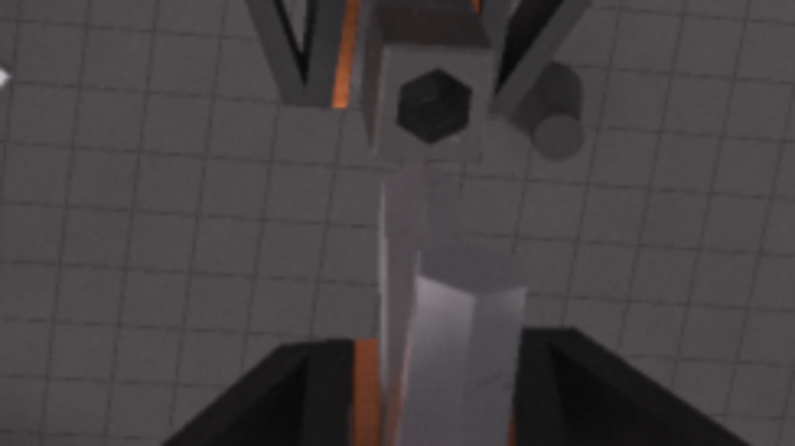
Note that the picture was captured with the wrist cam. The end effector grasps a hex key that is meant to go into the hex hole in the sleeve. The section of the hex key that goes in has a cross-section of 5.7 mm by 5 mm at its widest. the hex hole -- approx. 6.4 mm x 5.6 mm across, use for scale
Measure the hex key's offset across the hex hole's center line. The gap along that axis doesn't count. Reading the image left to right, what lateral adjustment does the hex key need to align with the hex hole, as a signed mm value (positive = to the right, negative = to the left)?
+3.0 mm

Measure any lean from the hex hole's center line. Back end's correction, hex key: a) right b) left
a

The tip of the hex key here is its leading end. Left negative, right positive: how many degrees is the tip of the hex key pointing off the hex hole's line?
5°

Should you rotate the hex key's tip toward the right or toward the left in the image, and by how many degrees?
Toward the left, 5°

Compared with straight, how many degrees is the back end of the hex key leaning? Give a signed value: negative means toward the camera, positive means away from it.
-5°

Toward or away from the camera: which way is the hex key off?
Toward the camera

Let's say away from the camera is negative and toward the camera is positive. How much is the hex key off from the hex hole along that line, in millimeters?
+1.9 mm

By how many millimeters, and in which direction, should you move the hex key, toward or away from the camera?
1.9 mm away from the camera
